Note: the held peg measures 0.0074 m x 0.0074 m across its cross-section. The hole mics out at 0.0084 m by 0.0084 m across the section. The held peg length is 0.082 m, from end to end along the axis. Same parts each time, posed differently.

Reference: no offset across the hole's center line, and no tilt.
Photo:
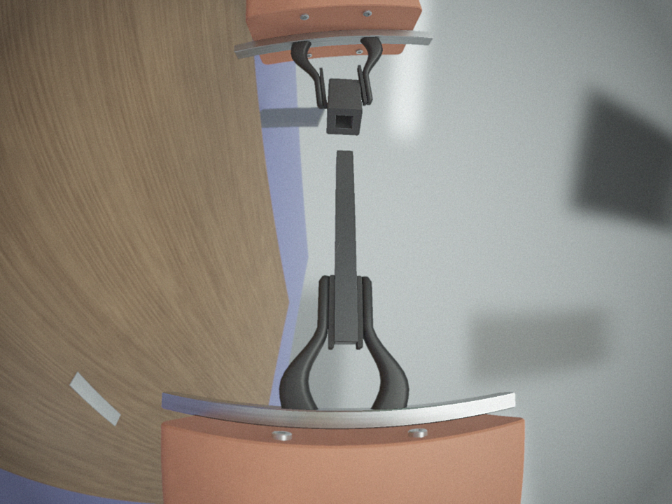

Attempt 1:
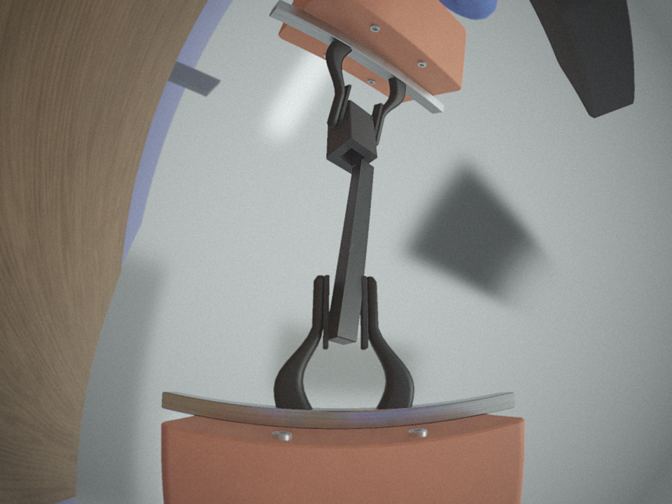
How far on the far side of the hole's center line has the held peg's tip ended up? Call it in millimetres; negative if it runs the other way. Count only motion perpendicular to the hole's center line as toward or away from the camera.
+5.0
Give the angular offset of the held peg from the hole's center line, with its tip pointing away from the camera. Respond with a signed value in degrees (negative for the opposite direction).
+7
